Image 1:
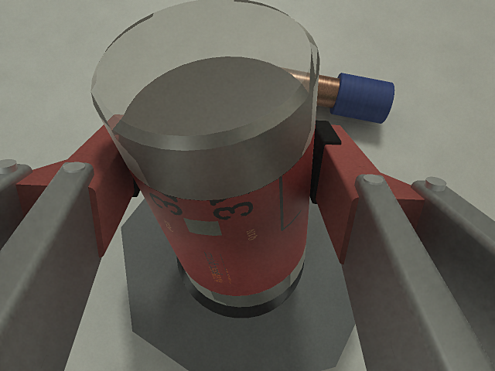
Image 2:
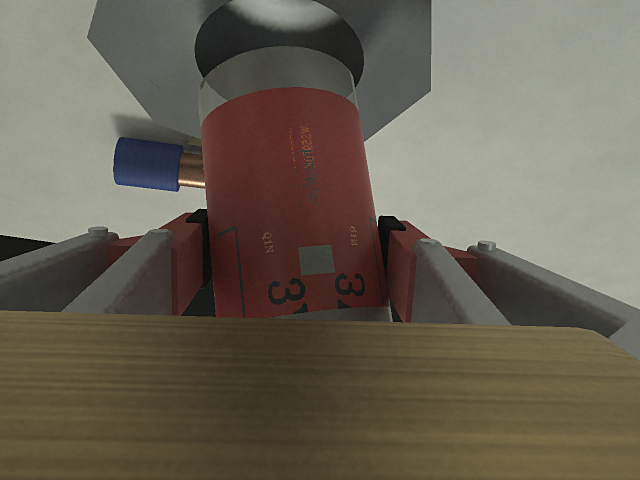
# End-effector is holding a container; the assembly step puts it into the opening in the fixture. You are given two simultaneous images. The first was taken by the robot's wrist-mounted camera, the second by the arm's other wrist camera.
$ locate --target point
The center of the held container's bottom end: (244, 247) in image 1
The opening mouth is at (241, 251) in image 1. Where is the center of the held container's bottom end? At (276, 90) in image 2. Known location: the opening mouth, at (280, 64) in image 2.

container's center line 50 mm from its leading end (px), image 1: (229, 181)
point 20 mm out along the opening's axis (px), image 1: (243, 238)
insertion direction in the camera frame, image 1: [-0.07, 0.42, 0.91]
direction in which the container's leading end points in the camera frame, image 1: [0.09, 0.58, 0.81]
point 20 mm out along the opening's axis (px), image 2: (277, 109)
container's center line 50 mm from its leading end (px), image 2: (293, 228)
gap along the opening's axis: 13 mm
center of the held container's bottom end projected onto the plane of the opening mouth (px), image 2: (278, 60)
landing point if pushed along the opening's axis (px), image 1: (242, 255)
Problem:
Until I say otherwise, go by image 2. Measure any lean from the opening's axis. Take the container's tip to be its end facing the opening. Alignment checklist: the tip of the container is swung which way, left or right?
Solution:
left
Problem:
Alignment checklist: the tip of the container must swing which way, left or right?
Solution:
right
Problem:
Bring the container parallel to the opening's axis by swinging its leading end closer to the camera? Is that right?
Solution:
no
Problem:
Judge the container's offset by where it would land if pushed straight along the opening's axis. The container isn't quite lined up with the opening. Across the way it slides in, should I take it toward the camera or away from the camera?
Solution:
away
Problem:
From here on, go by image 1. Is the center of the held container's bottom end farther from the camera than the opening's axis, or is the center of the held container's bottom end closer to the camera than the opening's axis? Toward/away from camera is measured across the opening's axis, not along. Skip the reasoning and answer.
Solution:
closer
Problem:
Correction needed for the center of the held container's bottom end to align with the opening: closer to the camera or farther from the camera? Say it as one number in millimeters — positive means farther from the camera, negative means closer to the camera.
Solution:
2
